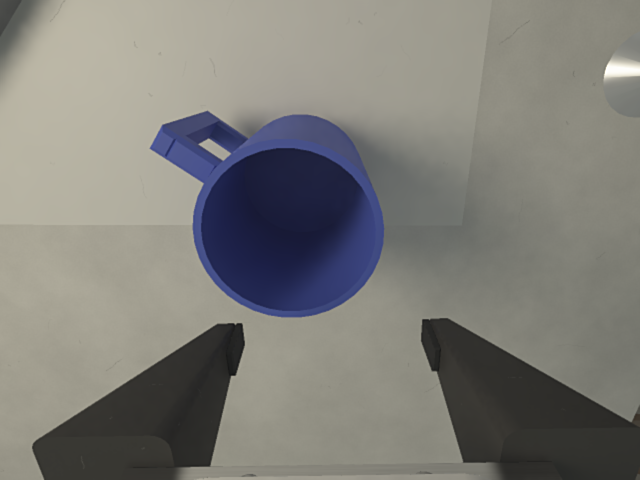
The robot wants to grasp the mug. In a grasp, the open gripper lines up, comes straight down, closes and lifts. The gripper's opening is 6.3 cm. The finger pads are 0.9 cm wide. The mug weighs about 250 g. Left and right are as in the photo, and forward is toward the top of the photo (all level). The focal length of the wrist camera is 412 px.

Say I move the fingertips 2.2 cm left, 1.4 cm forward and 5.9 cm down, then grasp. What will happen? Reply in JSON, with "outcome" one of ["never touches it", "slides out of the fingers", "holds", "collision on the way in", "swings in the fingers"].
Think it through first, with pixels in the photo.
Open fingertips: [219, 236] and [351, 233]
Their height above the table: 8.2 cm
Way in: a finger hits the mug at [207, 264].
Answer: {"outcome": "collision on the way in"}
